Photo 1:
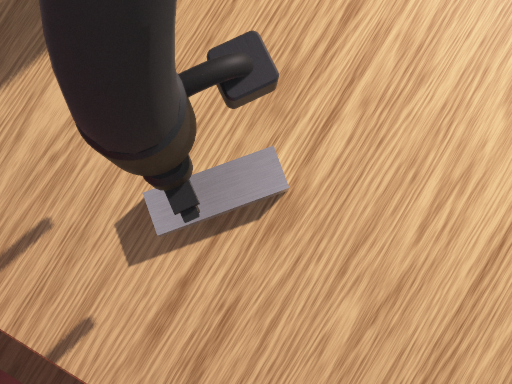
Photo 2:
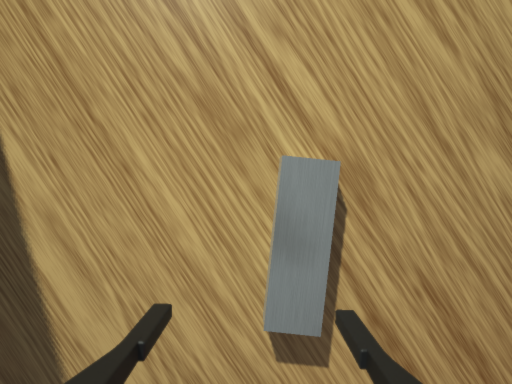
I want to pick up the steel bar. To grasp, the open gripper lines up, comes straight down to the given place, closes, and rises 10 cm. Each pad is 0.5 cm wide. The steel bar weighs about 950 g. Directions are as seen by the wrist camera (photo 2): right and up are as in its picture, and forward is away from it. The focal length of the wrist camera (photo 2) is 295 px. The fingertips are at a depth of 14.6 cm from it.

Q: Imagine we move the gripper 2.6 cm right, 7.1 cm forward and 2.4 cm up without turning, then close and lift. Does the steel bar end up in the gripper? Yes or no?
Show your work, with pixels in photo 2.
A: Open fingertips: [234, 239] and [344, 243]
Their height above the table: 1.1 cm
Way in: clear.
The fingers overlap it by 1.4 cm from their tips.
Width at the pads: 4.0 cm
Once gripped, the pads press on it head-on.
Weight: about 950 g
Center of mass: [299, 243], 0.1 cm horizontally from the middle of where it's gripped
The pads can hold that.
Answer: Yes

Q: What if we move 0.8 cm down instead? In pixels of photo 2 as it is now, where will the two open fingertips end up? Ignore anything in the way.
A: [172, 326] and [335, 332]

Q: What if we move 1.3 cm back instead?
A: [163, 323] and [343, 329]

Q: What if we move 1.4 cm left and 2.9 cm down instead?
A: [143, 368] and [306, 374]

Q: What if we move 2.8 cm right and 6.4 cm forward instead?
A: [237, 274] and [350, 278]

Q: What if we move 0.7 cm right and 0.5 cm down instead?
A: [185, 320] and [348, 326]

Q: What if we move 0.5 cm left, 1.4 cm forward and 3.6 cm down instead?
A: [170, 367] and [319, 372]

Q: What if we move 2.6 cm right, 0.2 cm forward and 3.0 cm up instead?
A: [224, 250] and [384, 255]
